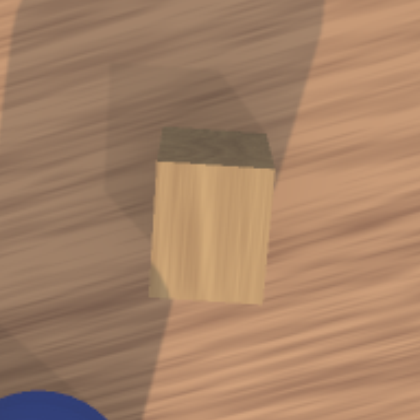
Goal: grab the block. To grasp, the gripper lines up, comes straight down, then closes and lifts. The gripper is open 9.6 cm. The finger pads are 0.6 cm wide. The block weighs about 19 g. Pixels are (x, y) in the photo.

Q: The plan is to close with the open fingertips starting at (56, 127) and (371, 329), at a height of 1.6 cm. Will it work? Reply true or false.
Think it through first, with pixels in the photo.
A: Way in: clear.
The fingers overlap it by 1.8 cm from their tips.
Width at the pads: 3.4 cm
Once gripped, the pads press on it about 15° from head-on.
Weight: about 19 g
Center of mass: (210, 211), 0.4 cm horizontally from the middle of where it's gripped
The pads can hold that.
Answer: true
